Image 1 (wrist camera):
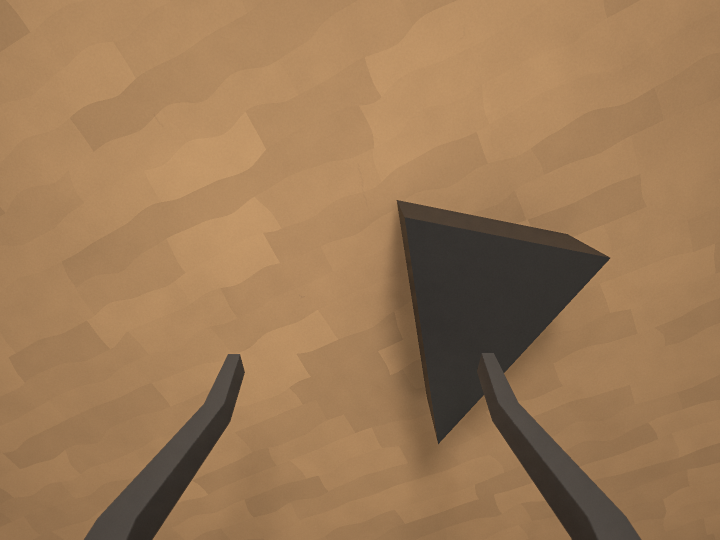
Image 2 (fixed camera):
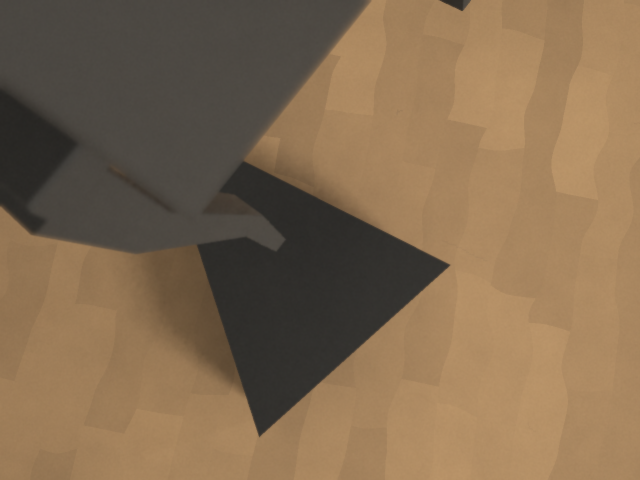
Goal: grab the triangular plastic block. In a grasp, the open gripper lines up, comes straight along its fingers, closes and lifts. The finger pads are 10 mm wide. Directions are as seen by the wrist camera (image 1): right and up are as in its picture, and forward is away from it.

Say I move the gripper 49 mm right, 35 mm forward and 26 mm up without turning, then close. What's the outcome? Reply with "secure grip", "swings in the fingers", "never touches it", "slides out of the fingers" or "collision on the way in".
secure grip

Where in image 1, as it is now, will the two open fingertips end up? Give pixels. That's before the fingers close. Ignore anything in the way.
(378, 286) and (567, 285)
